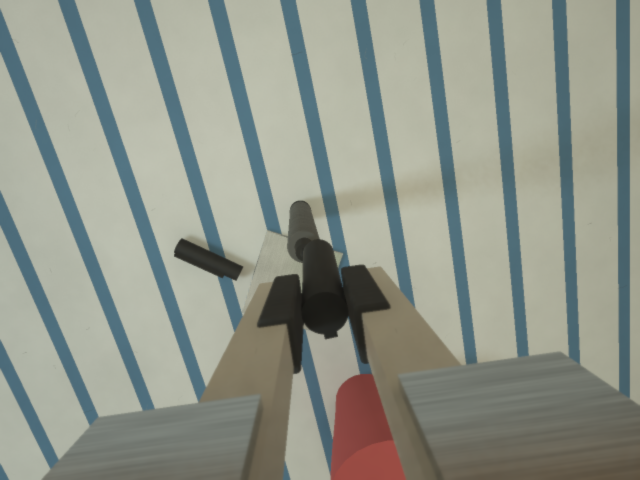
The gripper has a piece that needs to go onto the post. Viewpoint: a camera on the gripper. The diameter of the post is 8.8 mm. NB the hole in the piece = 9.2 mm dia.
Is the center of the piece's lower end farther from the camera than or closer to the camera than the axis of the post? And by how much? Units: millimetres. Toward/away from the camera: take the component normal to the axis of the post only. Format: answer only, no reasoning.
2.1 mm closer
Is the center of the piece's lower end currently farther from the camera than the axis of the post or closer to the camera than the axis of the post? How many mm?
2.1 mm closer
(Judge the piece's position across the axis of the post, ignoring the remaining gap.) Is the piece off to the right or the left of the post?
It's off to the right.
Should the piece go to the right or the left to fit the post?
It should go to the left.
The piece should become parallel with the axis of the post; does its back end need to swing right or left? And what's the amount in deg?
2° right
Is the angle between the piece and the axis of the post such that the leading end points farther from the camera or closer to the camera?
Closer
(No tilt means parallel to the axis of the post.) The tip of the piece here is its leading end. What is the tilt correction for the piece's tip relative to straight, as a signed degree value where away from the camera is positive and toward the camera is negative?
+2°
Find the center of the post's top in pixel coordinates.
[305, 256]
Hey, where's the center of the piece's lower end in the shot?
[318, 253]
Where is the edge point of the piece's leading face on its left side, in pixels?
[303, 256]
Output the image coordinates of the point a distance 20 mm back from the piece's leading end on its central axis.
[320, 272]
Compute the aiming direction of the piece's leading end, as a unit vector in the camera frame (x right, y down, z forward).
[-0.04, -0.27, 0.96]
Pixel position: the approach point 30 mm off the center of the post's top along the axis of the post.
[308, 282]
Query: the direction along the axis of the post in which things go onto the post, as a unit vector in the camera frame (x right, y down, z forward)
[-0.07, -0.23, 0.97]
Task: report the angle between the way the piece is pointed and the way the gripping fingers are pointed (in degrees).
7
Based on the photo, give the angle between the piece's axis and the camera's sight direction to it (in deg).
18
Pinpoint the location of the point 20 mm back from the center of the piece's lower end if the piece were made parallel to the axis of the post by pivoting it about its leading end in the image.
[322, 269]
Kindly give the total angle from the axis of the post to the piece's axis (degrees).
3
